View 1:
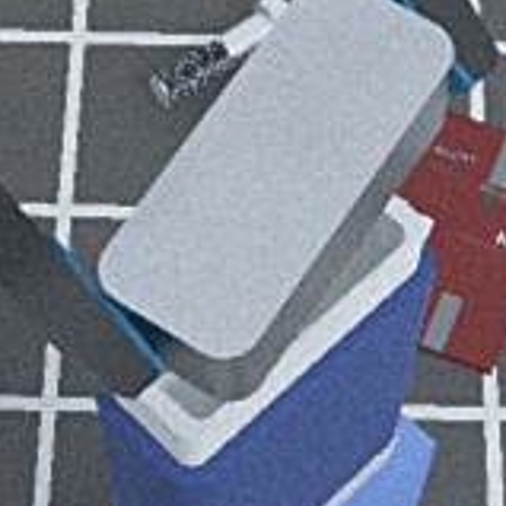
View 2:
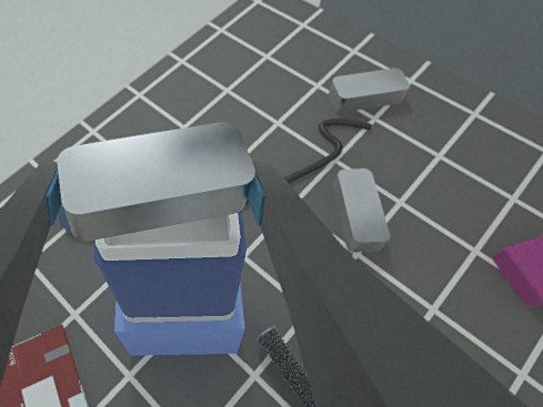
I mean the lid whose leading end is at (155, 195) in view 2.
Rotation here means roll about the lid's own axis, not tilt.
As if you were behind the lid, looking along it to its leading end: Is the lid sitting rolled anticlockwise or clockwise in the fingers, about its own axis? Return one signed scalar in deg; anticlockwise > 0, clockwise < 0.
12
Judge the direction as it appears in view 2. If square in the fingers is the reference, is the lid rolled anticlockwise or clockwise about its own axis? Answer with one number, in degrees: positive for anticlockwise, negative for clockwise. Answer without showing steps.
12
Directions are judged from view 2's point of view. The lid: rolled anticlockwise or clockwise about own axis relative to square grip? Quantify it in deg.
12° anticlockwise
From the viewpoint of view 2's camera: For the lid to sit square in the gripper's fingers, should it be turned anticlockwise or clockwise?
Clockwise
